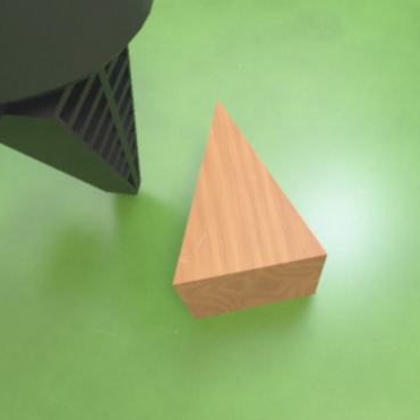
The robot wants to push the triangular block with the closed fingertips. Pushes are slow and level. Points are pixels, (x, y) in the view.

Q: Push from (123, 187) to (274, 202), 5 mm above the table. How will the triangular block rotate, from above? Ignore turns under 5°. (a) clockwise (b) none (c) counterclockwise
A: a
